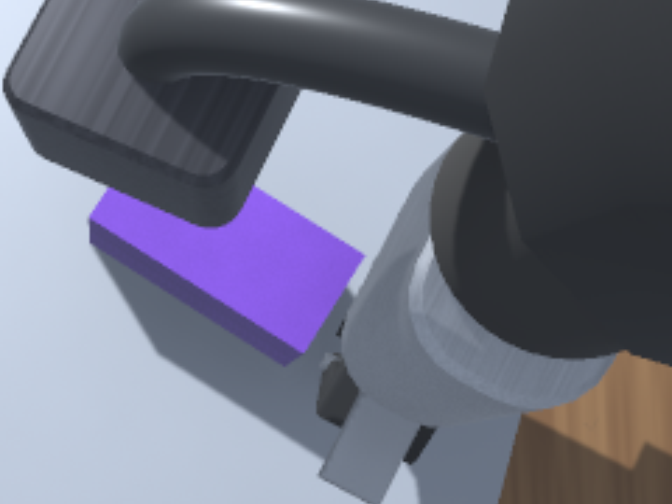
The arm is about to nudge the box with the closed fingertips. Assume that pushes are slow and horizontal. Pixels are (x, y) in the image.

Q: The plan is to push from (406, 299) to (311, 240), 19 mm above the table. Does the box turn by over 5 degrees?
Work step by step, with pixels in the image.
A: In the image, it goes mostly left.
The center of mass is at (220, 248).
The push's line passes above the center of mass.
Pushing left, above the center of mass, turns it counterclockwise.
Answer: Yes.
